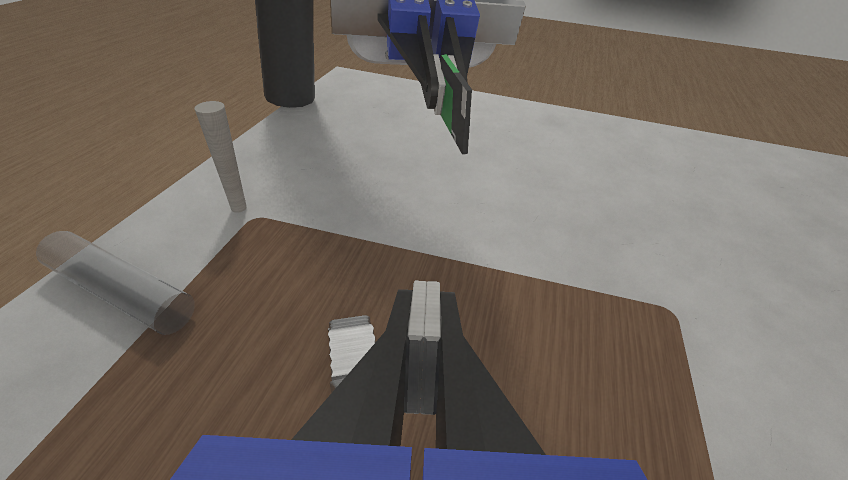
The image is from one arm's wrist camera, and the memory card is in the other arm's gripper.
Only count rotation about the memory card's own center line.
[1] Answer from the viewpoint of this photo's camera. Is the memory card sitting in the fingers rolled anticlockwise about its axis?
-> yes
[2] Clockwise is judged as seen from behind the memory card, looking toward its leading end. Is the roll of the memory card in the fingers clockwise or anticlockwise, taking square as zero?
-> clockwise
